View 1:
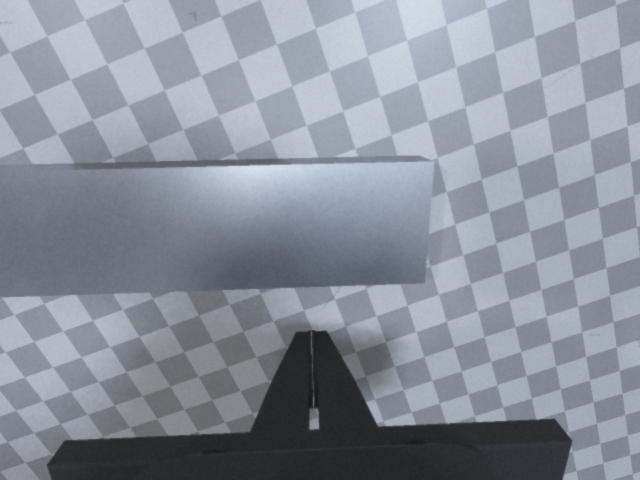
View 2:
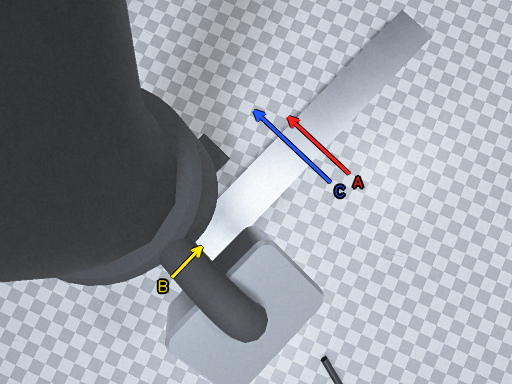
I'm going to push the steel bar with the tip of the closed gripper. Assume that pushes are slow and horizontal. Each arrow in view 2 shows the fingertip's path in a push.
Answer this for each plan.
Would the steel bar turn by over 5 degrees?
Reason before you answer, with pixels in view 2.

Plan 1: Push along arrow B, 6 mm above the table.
Center of mass: (305, 139)
Path: (172, 276) to (200, 247)
The line of the push goes through the center of mass.
That leaves almost no lever to turn it.
Answer: No
